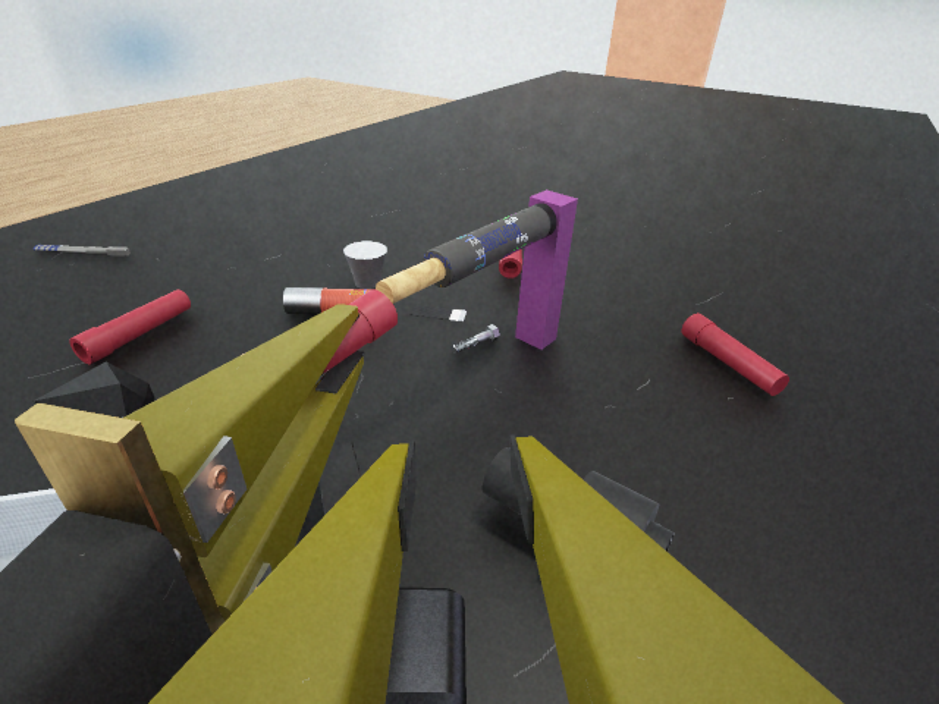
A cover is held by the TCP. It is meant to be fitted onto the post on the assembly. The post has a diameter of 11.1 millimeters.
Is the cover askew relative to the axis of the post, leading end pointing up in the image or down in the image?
up
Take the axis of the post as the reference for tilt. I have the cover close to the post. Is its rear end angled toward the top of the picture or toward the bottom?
Bottom
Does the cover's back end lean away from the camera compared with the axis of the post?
yes
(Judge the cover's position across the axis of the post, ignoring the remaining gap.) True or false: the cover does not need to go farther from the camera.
False
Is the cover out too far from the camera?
No
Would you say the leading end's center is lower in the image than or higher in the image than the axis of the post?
lower
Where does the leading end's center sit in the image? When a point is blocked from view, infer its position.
(383,307)
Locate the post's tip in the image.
(384,293)
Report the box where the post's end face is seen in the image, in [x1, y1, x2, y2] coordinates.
[375, 281, 393, 305]
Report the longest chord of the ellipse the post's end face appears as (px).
26 px
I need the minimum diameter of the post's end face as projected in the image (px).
15 px
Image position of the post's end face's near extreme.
(391,290)
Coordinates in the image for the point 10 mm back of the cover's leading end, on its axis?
(365,319)
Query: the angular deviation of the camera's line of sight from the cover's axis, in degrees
62°
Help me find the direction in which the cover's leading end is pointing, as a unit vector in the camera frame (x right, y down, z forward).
[0.64, -0.55, 0.54]
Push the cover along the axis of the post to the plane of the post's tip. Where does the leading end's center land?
(392,303)
